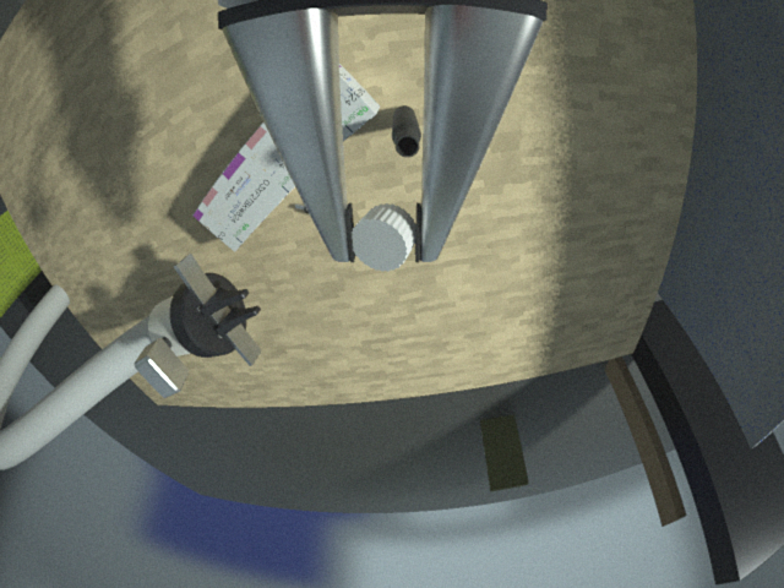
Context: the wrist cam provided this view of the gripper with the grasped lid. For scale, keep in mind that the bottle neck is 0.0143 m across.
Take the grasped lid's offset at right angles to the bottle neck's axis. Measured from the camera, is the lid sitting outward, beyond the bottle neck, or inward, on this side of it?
Outward

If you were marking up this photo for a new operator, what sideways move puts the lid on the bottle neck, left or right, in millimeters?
Right, 8.0 mm

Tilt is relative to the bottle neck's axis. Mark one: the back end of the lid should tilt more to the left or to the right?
right

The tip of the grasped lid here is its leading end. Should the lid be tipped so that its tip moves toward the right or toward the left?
Its tip should move toward the left.

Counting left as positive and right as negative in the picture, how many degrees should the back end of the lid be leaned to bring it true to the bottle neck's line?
-19°
